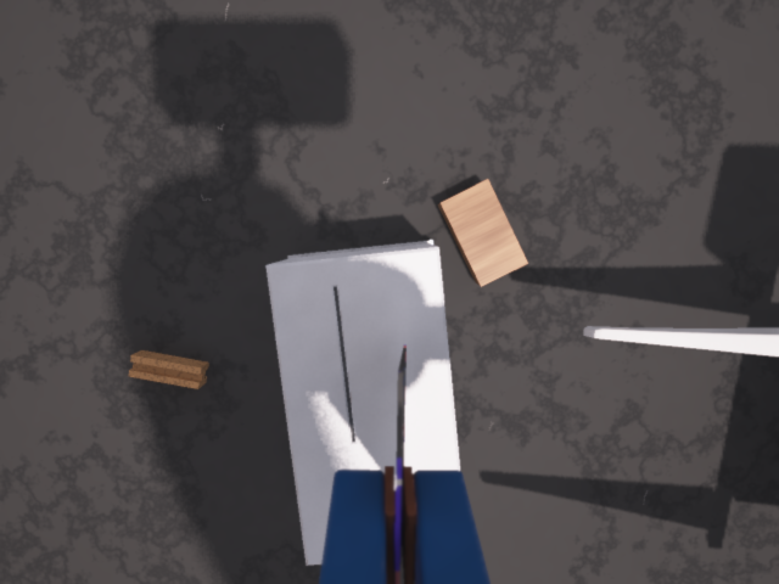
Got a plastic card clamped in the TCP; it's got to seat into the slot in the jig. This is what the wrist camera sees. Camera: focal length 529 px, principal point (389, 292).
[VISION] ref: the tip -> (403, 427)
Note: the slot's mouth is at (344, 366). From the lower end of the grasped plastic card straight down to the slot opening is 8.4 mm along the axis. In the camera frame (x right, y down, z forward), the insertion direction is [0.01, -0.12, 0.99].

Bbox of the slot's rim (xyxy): [333, 289, 355, 439]
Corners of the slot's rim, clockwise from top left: (333, 290), (337, 289), (355, 439), (351, 439)
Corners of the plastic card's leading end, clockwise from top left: (403, 348), (406, 349), (403, 507), (401, 507)
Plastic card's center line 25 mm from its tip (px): (402, 446)
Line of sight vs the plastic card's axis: 12°
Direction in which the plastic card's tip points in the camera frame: [0.04, 0.05, 1.00]
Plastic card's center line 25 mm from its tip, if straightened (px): (405, 461)
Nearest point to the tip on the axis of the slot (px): (342, 372)
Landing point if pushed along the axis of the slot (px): (403, 418)
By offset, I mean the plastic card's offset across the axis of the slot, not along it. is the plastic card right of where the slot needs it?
yes
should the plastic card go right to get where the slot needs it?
no
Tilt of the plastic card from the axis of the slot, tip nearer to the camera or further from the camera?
Further
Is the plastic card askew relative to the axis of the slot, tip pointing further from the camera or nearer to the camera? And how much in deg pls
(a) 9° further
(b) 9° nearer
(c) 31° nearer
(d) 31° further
a
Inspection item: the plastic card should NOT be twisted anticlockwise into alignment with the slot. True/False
False
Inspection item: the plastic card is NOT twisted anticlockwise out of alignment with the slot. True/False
True
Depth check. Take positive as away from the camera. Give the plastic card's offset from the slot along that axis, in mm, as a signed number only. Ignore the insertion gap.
+15.8
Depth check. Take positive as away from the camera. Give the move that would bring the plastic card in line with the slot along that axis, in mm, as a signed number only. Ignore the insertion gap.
-15.8
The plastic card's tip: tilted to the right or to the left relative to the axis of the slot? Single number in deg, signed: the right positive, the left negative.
3
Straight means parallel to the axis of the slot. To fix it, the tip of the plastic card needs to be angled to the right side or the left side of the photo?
It needs to be angled to the left side.
